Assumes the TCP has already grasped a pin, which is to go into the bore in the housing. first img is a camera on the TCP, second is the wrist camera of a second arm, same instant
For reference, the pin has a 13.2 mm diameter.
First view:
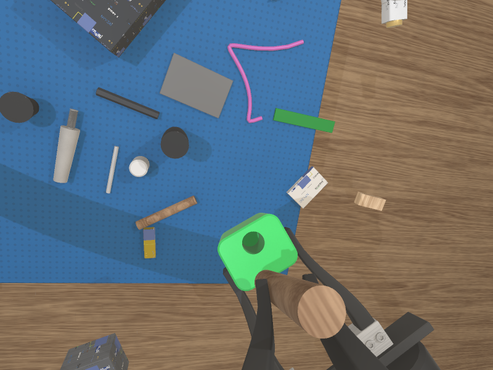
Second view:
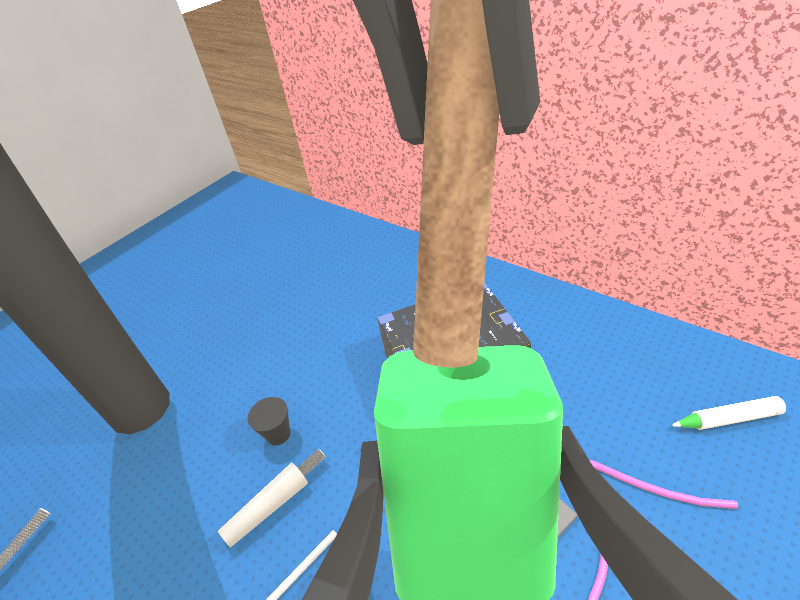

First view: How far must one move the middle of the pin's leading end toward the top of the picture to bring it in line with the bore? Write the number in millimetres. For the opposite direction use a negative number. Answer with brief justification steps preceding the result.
Leading end at (266, 282), bore at (253, 242)
Gap along the axis ≈ 14.3 mm
Pushed straight in, it lands at (263, 276)
Its miss has a component of 33.8 px toward the bottom of the picture
Scale that way ≈ 1.71 px/mm
Offset = 33.8 / 1.71 = 19.8 mm
=> 19.8
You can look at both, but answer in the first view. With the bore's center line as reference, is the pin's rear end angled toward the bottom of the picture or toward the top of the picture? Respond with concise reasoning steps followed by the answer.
Leading end at (266, 282)
50 mm back along its center line: (287, 293)
If it were straight, that would be at (281, 312)
The difference has a component of 19.1 px toward the top of the picture
At about 2.65 px/mm, that's 19.1 / 2.65 = 7.2 mm
Its rear end leans asin(7.2 / 50) = 8° that way, so its leading end points toward the bottom of the picture
=> Up
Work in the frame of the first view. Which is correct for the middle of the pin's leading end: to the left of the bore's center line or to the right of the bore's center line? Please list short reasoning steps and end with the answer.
Leading end at (266, 282), bore at (253, 242)
Gap along the axis ≈ 14.3 mm
Pushed straight in, it lands at (263, 276)
Its miss has a component of 10.2 px to the right
Scale that way ≈ 1.68 px/mm
Offset = 10.2 / 1.68 = 6.1 mm
=> Right
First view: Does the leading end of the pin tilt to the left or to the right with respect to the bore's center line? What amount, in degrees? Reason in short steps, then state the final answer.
Leading end at (266, 282)
50 mm back along its center line: (287, 293)
If it were straight, that would be at (281, 312)
The difference has a component of 6.6 px to the right
At about 2.56 px/mm, that's 6.6 / 2.56 = 2.6 mm
Its rear end leans asin(2.6 / 50) = 3° that way, so its leading end points to the left
=> Left, 3 deg
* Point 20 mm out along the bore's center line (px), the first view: (256, 246)
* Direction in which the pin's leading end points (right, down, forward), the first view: [-0.12, 0.22, 0.97]
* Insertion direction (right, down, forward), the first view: [-0.07, 0.07, 0.99]
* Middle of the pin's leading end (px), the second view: (445, 354)
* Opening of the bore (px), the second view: (463, 365)
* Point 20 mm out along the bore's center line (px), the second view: (460, 291)
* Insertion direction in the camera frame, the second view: [0.08, 0.93, 0.37]
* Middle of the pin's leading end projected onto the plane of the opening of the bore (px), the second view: (448, 413)
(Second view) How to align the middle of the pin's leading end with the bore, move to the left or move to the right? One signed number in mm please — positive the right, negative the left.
4.0
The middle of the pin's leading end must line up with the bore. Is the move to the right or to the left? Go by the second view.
Right
